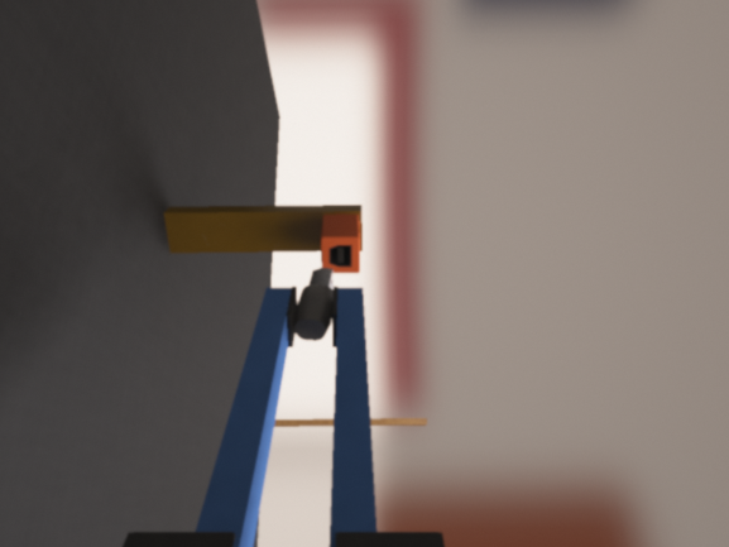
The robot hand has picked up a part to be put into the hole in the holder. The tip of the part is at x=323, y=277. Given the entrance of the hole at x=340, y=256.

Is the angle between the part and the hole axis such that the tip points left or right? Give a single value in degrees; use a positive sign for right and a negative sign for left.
5
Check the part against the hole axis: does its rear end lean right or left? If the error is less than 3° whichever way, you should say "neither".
Left
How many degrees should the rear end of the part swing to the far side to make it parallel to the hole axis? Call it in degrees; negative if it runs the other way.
-5
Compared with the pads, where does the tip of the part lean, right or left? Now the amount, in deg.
Right, 5°
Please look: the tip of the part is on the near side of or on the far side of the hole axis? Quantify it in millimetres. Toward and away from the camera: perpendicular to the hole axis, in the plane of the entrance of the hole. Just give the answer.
Far side, 0.5 mm
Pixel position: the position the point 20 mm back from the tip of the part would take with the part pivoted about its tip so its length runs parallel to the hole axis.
x=320, y=306
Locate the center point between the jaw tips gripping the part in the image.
x=315, y=301
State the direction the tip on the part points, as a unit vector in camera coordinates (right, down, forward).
[0.09, -0.47, 0.88]
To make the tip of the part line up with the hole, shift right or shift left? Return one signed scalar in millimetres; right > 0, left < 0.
6.0
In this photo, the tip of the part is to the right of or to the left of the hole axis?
Left
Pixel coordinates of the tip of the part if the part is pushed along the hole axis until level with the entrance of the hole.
x=324, y=256
